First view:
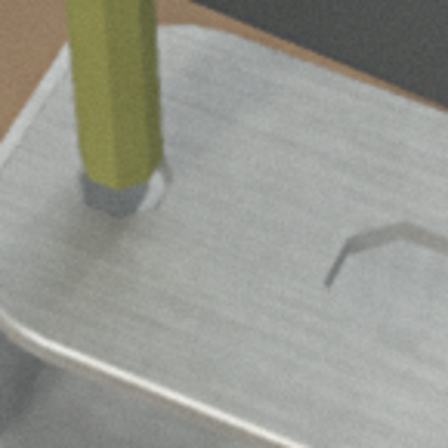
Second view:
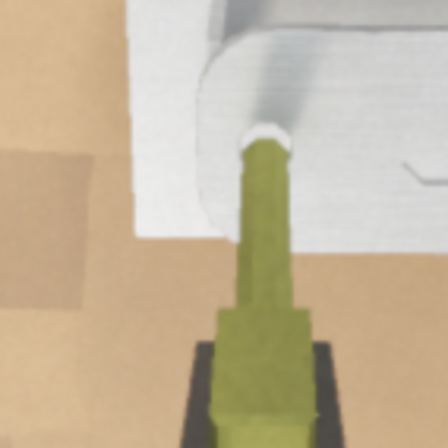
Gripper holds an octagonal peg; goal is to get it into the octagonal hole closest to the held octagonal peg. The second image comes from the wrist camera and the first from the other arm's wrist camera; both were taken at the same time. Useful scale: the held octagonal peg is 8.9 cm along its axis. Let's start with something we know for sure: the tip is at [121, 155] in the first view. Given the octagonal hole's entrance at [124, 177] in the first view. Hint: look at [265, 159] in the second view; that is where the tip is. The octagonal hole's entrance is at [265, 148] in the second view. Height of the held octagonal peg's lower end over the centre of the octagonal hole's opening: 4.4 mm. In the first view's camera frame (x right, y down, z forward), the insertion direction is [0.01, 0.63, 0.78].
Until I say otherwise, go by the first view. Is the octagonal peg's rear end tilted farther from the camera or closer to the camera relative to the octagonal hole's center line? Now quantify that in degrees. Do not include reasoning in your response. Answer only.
0 deg
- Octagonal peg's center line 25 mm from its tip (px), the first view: [111, 19]
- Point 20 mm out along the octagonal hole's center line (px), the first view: [116, 71]
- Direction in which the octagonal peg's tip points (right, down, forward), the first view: [0.01, 0.63, 0.78]
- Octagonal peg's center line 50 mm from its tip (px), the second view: [264, 299]
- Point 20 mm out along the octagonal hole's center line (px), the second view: [265, 196]
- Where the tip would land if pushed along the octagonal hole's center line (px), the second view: [265, 149]
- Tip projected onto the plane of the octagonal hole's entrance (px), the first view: [122, 177]
